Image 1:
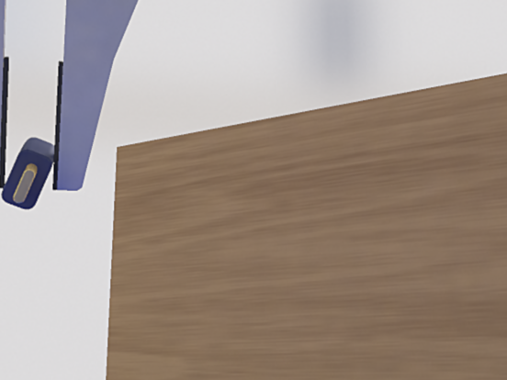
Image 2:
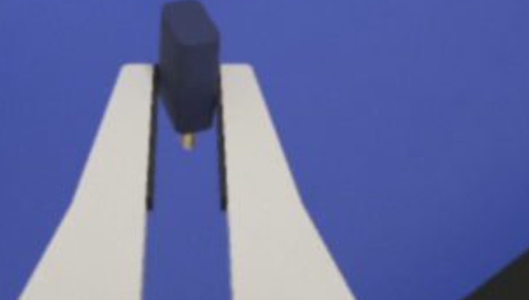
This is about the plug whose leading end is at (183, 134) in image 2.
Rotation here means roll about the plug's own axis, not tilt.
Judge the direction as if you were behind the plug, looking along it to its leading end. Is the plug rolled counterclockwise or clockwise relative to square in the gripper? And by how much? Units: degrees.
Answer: Counterclockwise, 19.7°
